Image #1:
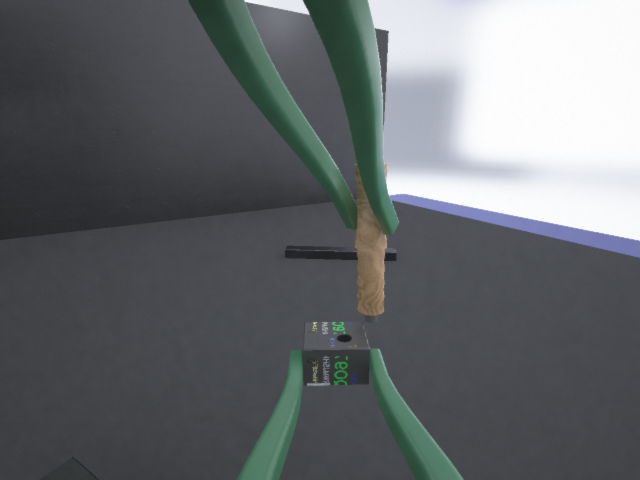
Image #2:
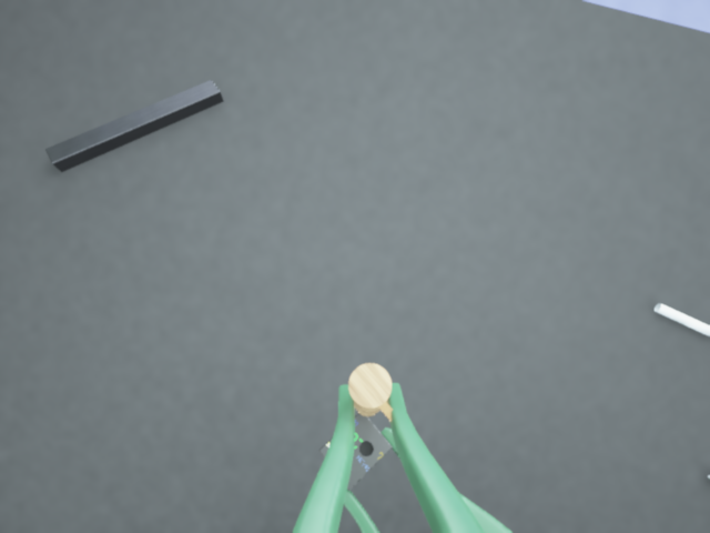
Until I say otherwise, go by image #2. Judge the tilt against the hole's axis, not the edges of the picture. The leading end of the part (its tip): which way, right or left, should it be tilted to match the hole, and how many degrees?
Left, 2°

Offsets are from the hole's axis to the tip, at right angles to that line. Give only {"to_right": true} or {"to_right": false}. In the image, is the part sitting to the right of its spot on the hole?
{"to_right": true}

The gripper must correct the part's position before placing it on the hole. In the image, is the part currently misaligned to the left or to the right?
To the right

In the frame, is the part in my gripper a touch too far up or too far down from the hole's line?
up

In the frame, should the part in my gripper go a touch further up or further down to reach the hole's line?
down

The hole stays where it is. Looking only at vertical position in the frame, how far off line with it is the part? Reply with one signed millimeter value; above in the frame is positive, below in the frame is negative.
+18.6 mm
